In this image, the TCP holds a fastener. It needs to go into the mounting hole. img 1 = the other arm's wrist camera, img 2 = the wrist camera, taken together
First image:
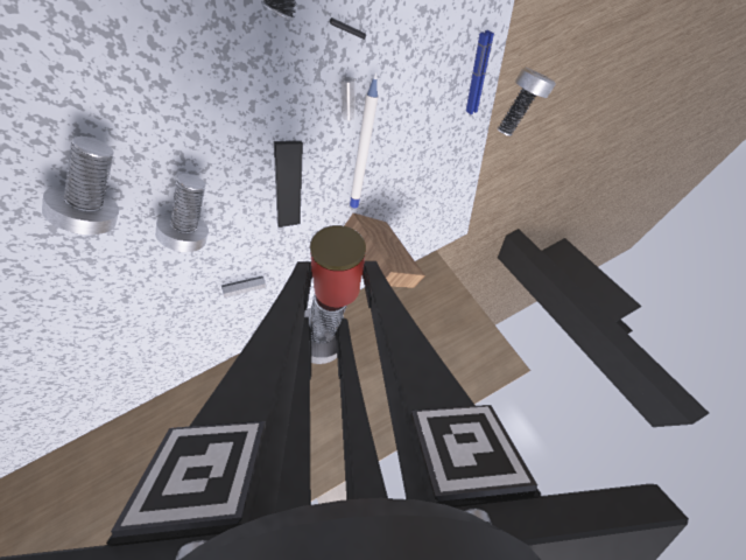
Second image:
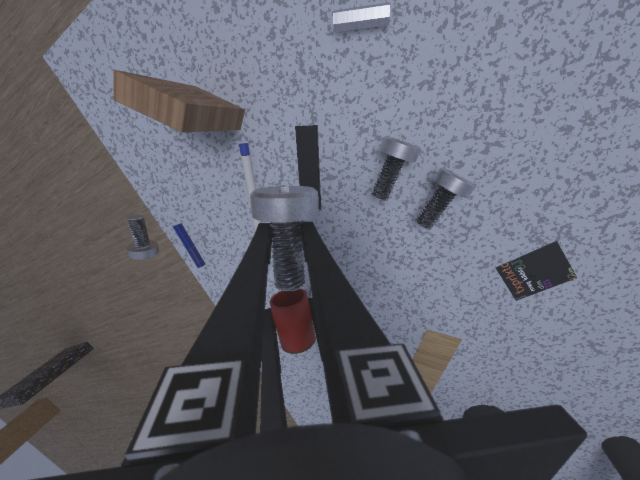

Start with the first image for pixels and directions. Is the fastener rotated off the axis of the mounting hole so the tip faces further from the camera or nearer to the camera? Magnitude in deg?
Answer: further, 1.3 degrees
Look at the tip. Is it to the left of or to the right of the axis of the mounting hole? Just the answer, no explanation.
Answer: left
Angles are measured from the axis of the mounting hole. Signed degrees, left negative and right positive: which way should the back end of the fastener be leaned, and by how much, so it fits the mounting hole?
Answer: +8.4°
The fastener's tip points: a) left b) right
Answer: b
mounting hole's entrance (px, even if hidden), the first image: (337, 286)
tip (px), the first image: (331, 297)
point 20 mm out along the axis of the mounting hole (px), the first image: (336, 304)
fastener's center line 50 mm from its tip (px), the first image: (320, 333)
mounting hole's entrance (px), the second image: (288, 297)
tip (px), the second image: (290, 284)
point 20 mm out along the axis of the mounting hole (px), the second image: (281, 270)
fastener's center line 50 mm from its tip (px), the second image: (285, 206)
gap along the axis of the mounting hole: 9.6 mm
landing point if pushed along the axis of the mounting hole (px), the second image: (293, 297)
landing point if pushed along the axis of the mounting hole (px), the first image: (331, 288)
